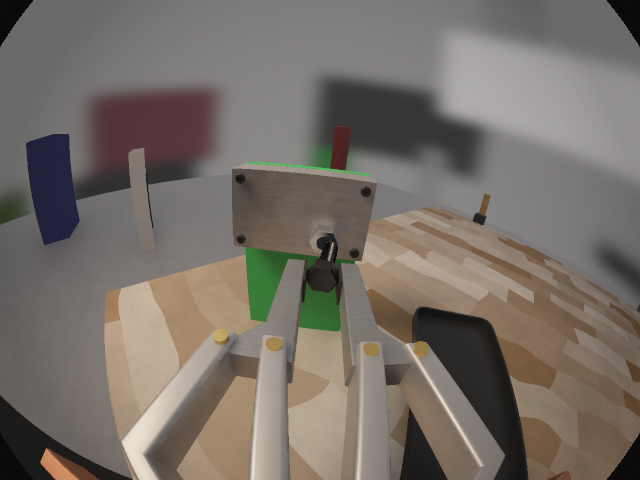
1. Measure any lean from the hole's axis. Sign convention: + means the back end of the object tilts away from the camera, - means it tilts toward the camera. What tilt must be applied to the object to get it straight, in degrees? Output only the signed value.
+2
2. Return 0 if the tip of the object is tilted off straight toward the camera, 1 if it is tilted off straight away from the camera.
1
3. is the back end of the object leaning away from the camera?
no
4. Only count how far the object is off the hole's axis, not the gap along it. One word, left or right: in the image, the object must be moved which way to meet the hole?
left
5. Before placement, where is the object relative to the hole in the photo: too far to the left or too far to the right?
It's too far to the right.
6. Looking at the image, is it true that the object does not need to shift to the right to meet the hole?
Yes
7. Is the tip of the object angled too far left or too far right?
Too far right
